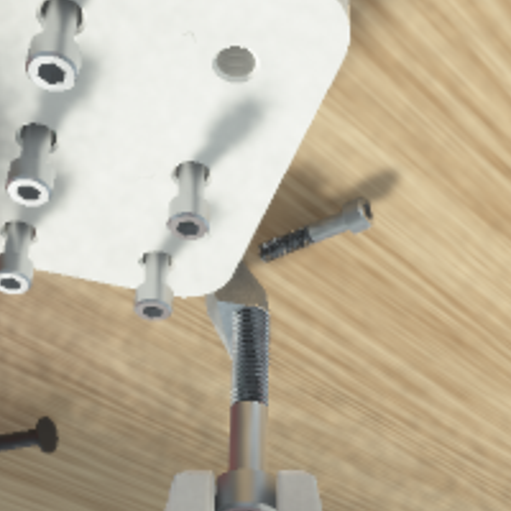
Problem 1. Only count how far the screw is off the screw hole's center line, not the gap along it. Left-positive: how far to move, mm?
3.7 mm
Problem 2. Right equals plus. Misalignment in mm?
3.7 mm
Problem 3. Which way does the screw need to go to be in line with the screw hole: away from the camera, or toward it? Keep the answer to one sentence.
It needs to go away from the camera.
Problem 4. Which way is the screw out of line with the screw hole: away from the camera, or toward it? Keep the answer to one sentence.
It is out of line toward the camera.
